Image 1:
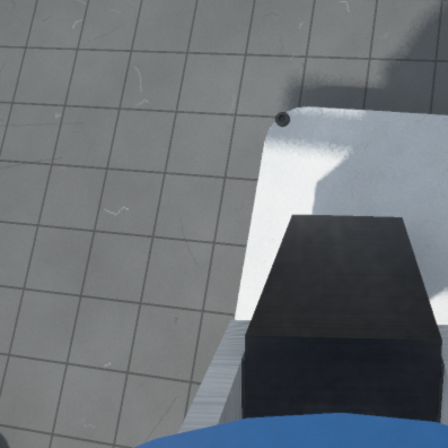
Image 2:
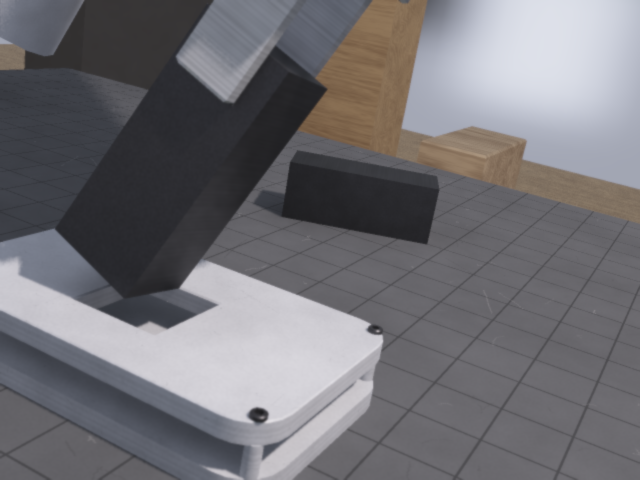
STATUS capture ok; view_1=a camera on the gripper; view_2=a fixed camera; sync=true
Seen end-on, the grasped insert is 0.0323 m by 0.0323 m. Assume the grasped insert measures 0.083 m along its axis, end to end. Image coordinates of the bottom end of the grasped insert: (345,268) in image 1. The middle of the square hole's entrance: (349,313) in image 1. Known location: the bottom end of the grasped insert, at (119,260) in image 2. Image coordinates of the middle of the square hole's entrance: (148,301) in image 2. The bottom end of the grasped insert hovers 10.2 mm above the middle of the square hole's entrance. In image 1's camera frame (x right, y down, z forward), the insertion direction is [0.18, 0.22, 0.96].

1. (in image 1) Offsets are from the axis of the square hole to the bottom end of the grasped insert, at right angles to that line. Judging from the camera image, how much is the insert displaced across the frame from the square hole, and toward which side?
1 mm toward the right
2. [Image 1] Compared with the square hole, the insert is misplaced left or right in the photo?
Right
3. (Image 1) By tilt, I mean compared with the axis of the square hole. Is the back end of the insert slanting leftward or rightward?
It slants rightward.
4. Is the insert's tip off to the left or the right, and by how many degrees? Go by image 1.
The left, 10°
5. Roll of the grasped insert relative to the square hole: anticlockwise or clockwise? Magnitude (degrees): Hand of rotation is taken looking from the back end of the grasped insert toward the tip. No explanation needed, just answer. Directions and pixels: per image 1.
4° anticlockwise
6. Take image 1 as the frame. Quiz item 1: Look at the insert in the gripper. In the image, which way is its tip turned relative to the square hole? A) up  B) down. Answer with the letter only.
A
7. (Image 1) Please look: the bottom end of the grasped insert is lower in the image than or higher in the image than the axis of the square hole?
Higher
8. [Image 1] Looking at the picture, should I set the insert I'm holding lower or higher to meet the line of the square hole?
lower
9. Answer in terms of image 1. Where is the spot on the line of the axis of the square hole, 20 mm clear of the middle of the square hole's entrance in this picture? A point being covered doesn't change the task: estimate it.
(335,310)
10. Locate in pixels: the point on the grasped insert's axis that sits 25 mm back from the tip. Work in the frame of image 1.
(344,299)
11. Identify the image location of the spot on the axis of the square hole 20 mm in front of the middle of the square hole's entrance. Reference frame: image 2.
(154,243)
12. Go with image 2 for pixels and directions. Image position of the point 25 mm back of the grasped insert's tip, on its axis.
(162,200)
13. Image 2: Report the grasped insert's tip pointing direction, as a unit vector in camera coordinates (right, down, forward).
[-0.60, 0.76, 0.25]
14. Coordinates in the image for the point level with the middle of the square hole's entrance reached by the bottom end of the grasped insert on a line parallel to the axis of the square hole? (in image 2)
(117,289)
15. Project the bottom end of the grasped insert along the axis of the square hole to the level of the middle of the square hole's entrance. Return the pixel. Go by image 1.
(352,272)
